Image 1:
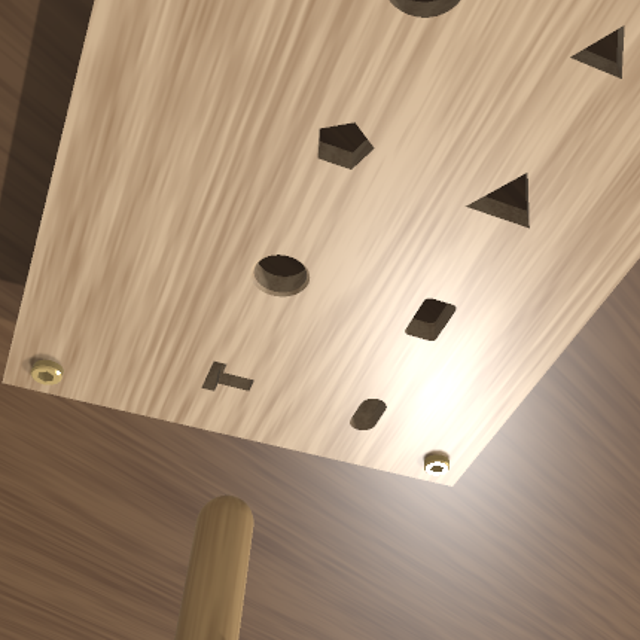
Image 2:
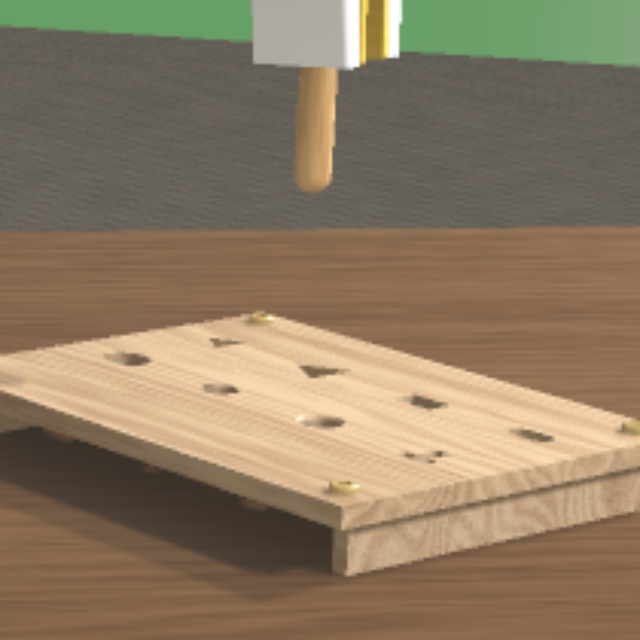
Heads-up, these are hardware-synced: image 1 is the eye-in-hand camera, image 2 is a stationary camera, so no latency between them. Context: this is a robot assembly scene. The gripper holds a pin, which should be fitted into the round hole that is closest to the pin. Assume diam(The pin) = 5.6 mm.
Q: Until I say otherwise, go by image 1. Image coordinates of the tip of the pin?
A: [228, 499]
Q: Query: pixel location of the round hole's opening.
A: [280, 276]
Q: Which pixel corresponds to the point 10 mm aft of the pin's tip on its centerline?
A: [213, 594]
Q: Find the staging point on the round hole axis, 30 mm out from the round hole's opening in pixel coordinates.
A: [253, 470]
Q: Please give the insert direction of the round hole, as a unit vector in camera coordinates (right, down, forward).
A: [-0.05, -0.67, 0.74]
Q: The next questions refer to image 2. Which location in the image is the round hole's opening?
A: [320, 421]
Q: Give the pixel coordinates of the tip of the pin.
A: [311, 192]
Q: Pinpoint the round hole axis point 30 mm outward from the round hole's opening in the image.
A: [331, 228]
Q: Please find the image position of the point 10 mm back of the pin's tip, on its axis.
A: [315, 125]
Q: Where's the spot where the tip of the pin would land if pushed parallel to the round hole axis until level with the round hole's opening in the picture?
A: [298, 420]
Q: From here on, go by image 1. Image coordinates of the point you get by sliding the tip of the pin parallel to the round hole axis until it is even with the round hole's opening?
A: [266, 259]
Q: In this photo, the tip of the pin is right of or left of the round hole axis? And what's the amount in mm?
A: 2.0 mm left
